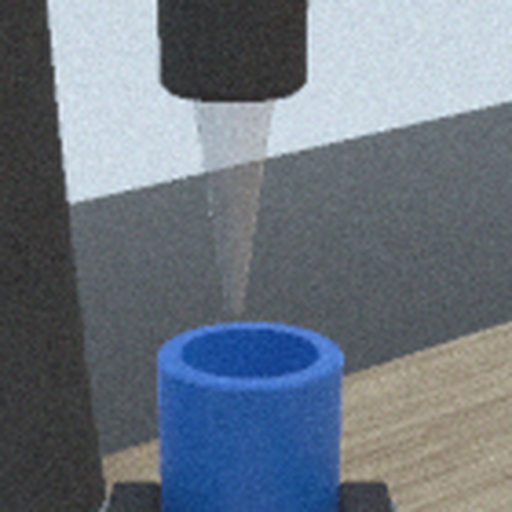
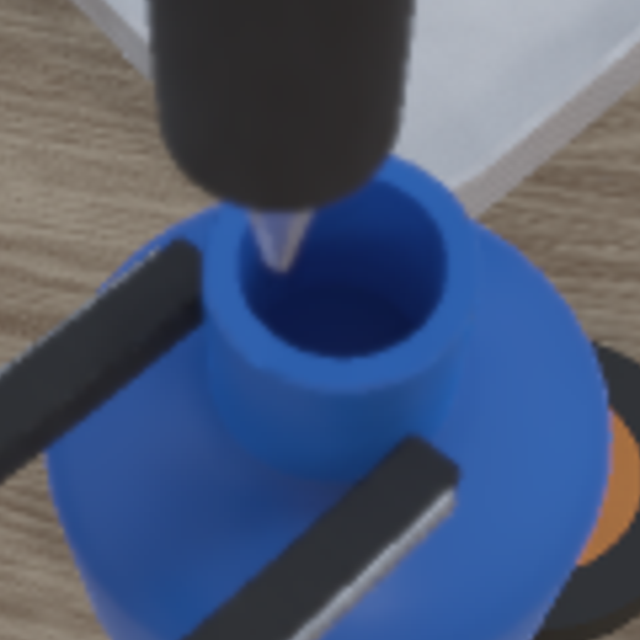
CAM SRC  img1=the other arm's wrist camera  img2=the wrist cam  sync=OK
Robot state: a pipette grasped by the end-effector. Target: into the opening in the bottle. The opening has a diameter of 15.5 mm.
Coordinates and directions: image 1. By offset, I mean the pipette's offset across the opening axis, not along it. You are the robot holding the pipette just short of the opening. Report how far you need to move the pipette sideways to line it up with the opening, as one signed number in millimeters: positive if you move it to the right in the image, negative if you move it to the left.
+1.7 mm
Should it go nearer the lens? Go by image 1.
No
